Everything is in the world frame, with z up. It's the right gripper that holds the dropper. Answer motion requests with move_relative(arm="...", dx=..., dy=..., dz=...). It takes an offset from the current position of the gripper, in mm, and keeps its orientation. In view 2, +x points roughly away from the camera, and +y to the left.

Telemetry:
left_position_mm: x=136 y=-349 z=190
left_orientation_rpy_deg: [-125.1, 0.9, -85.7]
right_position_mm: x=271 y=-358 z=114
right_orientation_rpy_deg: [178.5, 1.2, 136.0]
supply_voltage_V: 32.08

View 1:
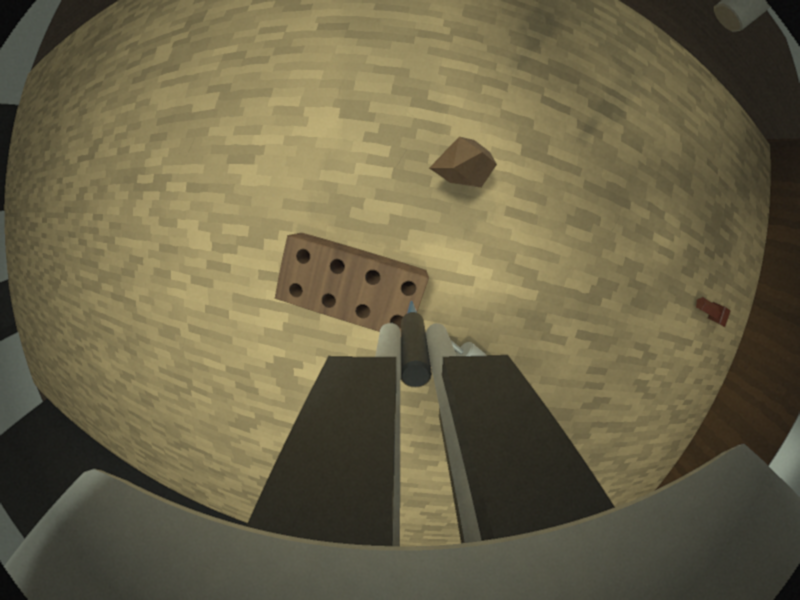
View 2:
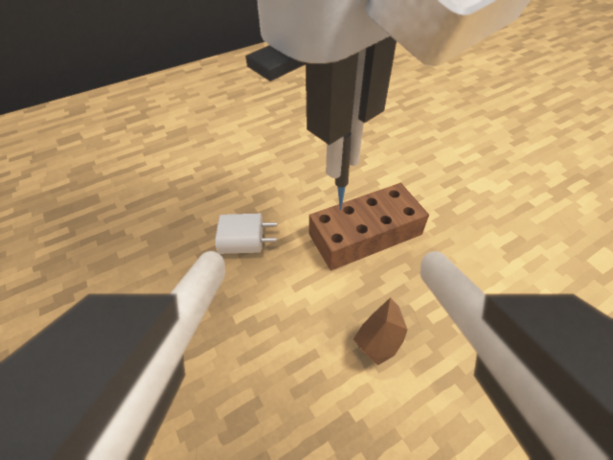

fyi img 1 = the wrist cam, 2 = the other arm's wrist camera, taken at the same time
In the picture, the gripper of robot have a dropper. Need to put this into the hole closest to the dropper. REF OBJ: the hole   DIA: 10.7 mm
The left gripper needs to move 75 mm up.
move_relative(arm="left", dx=0, dy=0, dz=75)
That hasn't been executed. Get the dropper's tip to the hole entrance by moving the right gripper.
move_relative(arm="right", dx=3, dy=1, dz=-40)
